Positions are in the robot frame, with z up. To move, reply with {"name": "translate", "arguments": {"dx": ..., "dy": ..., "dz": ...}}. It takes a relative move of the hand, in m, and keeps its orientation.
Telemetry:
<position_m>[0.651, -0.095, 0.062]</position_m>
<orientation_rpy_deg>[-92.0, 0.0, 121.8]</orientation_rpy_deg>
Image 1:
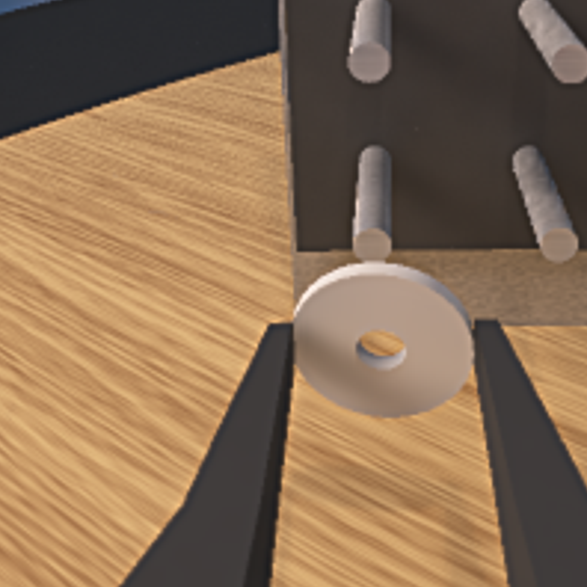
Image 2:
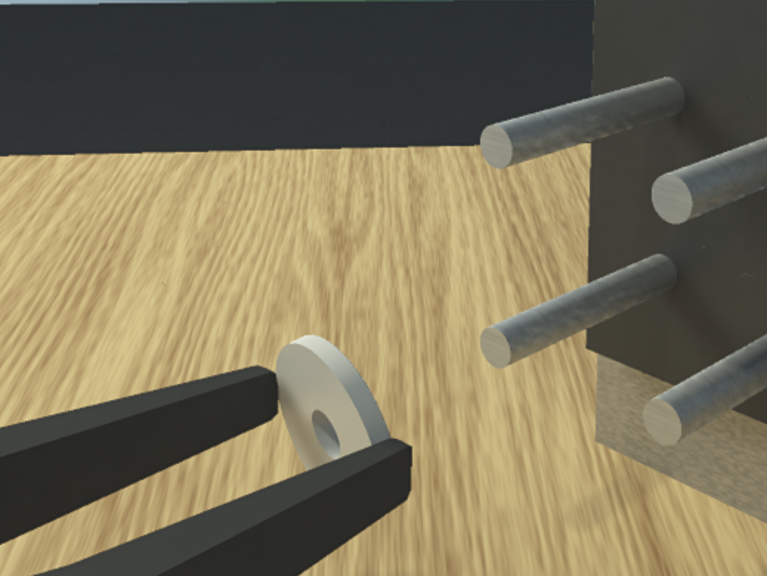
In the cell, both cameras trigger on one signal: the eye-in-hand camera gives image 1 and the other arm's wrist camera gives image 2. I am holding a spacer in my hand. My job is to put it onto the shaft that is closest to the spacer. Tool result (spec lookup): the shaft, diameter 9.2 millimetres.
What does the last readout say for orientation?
[-92.0, 0.0, 121.8]
